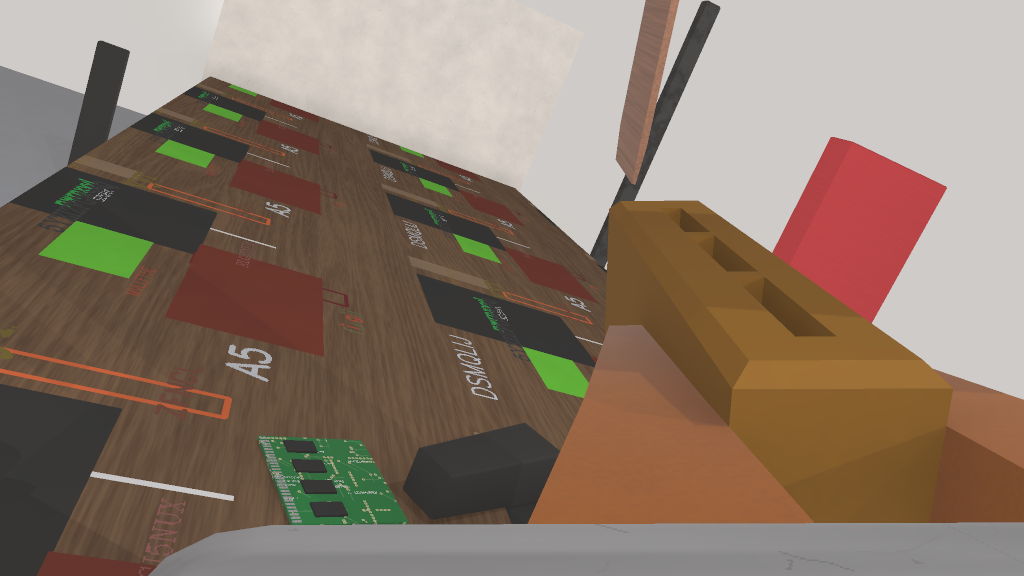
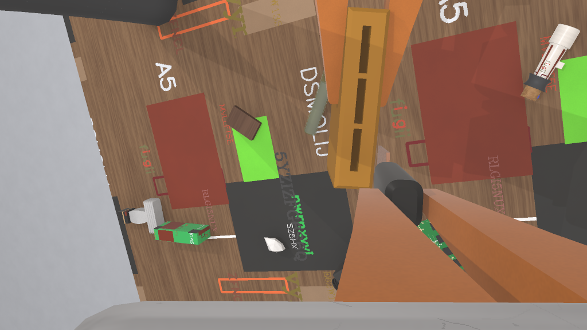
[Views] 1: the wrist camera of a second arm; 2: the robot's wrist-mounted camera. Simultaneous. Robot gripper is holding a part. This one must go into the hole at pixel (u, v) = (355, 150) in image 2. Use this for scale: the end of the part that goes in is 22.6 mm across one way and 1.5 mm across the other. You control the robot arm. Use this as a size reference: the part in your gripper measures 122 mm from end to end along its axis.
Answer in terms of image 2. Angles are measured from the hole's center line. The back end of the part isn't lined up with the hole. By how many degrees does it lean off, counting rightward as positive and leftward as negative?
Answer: -8.3°
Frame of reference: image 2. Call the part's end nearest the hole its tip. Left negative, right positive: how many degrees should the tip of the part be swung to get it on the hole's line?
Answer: -8.3°
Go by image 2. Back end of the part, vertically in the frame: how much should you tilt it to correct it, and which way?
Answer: 7.3°, down
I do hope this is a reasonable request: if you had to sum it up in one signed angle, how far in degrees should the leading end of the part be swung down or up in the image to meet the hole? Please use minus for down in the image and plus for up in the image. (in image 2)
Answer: +7.3°
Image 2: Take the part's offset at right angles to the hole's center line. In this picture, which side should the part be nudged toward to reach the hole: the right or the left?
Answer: It should be nudged toward the left.
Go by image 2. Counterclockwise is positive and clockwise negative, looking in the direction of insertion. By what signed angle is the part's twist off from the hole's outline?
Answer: +2.5°
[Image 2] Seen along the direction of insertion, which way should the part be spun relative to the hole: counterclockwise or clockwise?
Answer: It should be spun clockwise.
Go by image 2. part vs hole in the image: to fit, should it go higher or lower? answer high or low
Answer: high
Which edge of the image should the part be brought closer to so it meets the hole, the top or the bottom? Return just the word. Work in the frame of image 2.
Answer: top
